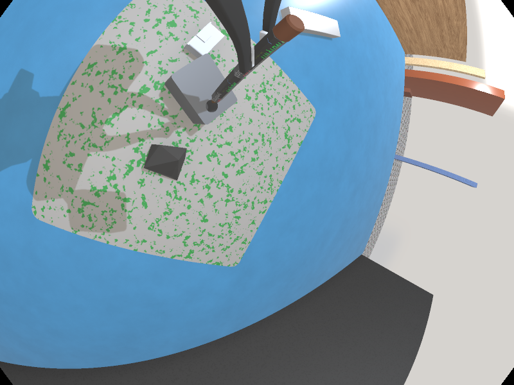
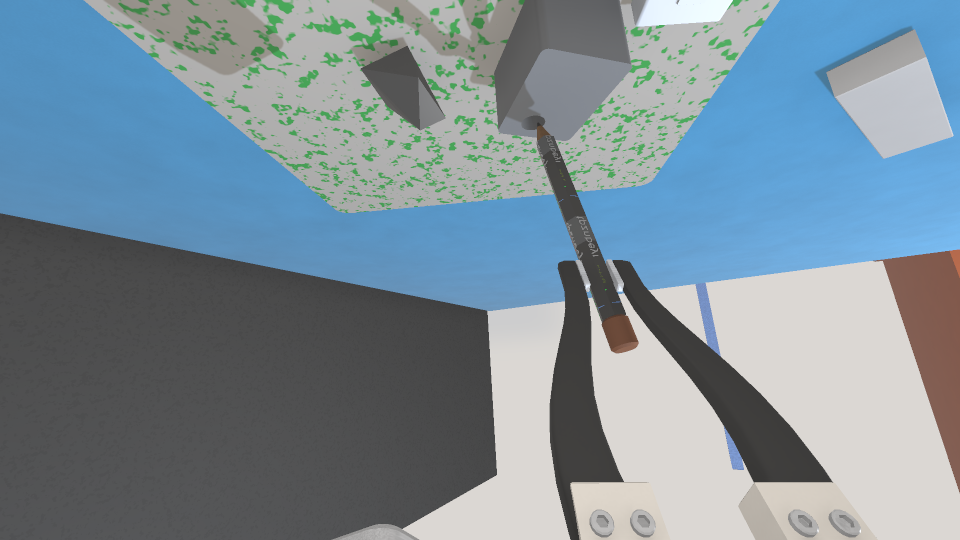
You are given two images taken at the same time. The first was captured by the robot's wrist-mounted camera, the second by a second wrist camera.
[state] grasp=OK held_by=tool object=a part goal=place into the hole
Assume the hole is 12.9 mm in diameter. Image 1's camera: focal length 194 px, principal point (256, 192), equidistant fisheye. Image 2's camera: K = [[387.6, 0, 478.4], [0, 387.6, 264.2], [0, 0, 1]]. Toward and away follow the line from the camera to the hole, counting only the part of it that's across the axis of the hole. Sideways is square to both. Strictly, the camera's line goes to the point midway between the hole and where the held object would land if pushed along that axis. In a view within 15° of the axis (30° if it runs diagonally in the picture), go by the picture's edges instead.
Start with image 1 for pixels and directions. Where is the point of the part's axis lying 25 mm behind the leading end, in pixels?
(220, 93)

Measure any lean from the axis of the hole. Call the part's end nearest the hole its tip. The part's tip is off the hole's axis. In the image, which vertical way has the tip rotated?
Down

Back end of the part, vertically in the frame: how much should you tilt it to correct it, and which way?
16°, down

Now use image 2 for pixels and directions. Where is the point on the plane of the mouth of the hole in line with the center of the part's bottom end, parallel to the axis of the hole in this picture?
(537, 120)

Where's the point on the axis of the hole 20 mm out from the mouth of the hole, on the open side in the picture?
(536, 156)

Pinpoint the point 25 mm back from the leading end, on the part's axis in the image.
(551, 157)

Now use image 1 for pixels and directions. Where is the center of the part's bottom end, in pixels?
(212, 102)

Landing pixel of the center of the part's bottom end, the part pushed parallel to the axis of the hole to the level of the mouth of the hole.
(211, 103)

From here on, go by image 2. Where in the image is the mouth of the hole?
(533, 123)

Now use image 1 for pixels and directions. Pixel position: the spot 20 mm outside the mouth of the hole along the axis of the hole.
(220, 104)

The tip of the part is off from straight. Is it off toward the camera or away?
away

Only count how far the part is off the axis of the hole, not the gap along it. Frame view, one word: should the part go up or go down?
down

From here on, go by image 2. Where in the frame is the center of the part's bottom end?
(537, 123)

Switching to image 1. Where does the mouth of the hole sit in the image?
(211, 106)

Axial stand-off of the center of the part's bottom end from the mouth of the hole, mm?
1.7 mm

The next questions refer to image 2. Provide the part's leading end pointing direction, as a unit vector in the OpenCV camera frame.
[-0.19, -0.85, 0.48]

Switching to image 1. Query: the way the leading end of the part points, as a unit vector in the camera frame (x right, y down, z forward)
[-0.48, -0.09, 0.87]

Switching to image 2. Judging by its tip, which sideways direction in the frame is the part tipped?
Left

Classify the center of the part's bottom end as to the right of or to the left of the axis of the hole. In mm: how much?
Right, 2.5 mm

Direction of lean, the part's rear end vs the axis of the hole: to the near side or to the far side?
Near side
